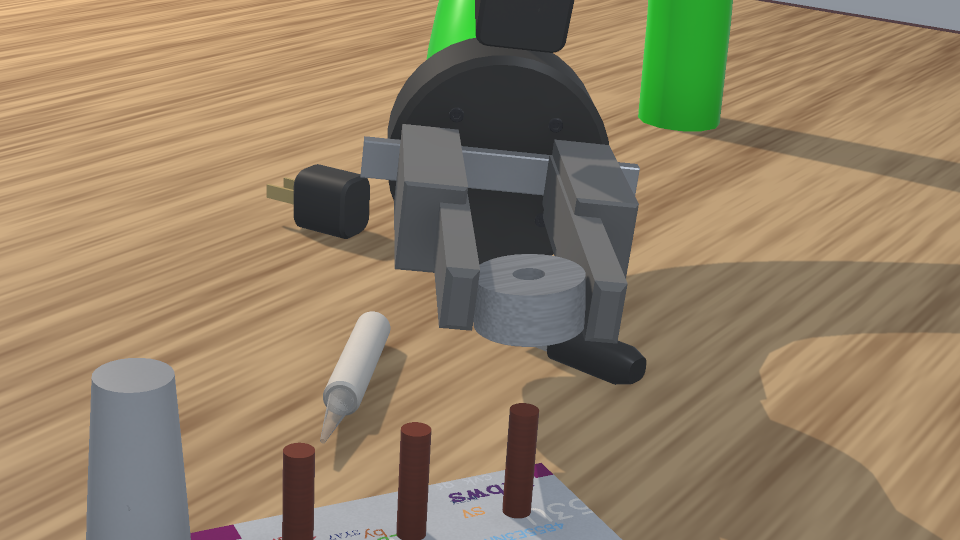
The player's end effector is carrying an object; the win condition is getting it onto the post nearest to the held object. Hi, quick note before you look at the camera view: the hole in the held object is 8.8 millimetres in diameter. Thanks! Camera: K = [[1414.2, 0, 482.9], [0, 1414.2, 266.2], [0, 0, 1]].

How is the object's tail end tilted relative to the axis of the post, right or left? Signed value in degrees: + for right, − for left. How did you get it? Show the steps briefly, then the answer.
Bottom at (529, 324)
10 mm back along its center line: (528, 290)
If it were straight, that would be at (531, 290)
The difference has a component of 2.8 px left
At about 3.7 px/mm, that's 2.8 / 3.7 = 0.8 mm
Its tail end leans asin(0.8 / 10) = 5° that way, so its bottom points right
Answer: -5

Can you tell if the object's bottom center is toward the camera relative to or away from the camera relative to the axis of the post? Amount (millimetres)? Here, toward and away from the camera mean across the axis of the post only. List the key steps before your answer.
Bottom at (529, 324), post at (524, 409)
Gap along the axis ≈ 26.5 mm
Pushed straight on, it lands at (522, 411)
Its miss has a component of 1.6 px toward the camera
Scale that way ≈ 1.62 px/mm
Offset = 1.6 / 1.62 = 1.0 mm
Answer: Toward, 1.0 mm
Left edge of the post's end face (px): (509, 408)
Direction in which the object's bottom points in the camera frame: [0.02, 0.93, 0.36]
